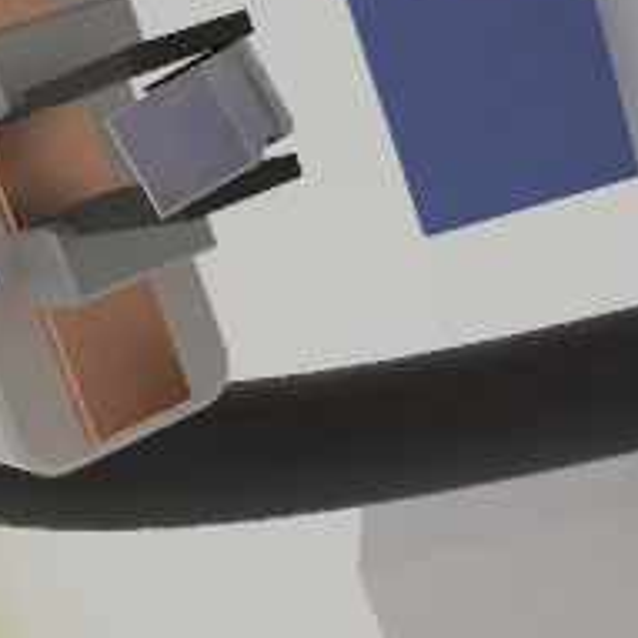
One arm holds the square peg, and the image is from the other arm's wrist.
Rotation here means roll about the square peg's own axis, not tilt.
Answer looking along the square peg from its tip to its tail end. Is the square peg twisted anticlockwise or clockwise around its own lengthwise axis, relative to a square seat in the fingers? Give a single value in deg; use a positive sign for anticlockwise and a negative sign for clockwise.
+10.5
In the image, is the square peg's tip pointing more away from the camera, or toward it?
toward
